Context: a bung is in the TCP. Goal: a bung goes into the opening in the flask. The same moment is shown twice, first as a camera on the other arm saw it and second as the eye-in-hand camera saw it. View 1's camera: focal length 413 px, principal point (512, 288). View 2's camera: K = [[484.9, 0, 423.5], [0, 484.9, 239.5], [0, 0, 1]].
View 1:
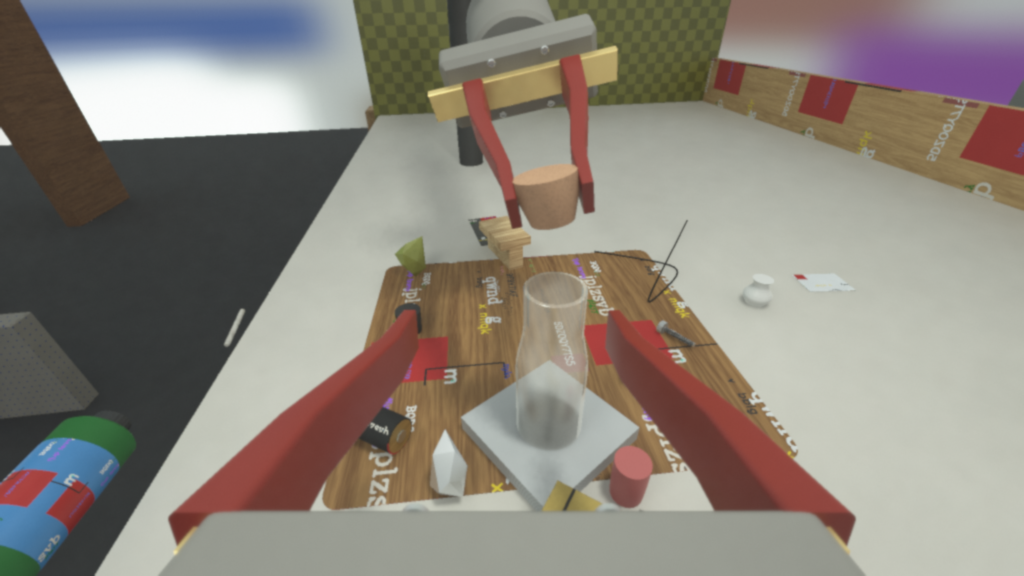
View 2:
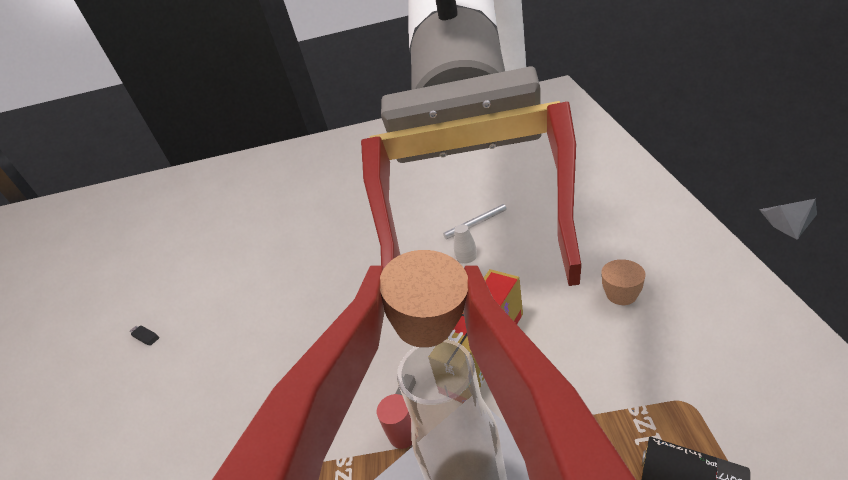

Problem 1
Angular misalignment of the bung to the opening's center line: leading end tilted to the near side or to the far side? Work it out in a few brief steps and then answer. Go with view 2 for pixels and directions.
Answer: Leading end at (423, 322)
20 mm back along its center line: (423, 289)
If it were straight, that would be at (413, 286)
The difference has a component of 5.0 px to the near side
At about 1.83 px/mm, that's 5.0 / 1.83 = 2.7 mm
Its upper end leans asin(2.7 / 20) = 8° that way, so its leading end points to the far side
Final answer: Far side

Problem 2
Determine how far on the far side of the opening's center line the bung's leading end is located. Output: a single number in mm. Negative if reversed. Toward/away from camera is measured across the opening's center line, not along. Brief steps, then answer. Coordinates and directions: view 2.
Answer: View 2: leading end at (423, 322), opening at (435, 369)
View 1: leading end at (552, 221), opening at (555, 288)
Let g be the gap along the axis, d the offset away from view 2's camera, and s the offset to the right in view 2
s ≈ 1.0 mm
In view 2 it looks 18.5 mm out along the axis: 0.62 g + 0.79 d = 18.5
In view 1 it looks 34.7 mm out along the axis: 0.83 g - 0.52 d - 0.2 s = 34.7
Solving: g = 38.0 mm, d = -6.4 mm
Final answer: -6.4

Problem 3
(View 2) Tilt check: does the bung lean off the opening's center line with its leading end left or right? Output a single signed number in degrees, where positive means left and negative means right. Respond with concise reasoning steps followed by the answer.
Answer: Leading end at (423, 322)
20 mm back along its center line: (423, 289)
If it were straight, that would be at (413, 286)
The difference has a component of 9.0 px right
At about 2.7 px/mm, that's 9.0 / 2.7 = 3.3 mm
Its upper end leans asin(3.3 / 20) = 9° that way, so its leading end points left
Final answer: 9

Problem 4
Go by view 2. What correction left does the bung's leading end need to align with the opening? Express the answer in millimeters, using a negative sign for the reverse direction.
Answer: 1.0
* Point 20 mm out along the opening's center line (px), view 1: (557, 256)
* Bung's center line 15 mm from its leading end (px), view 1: (547, 193)
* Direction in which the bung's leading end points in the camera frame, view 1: [0.21, 0.86, 0.47]
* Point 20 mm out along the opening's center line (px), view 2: (426, 340)
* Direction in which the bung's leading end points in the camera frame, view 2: [0.00, 0.72, 0.69]
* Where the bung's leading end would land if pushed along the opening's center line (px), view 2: (440, 379)
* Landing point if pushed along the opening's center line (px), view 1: (550, 282)
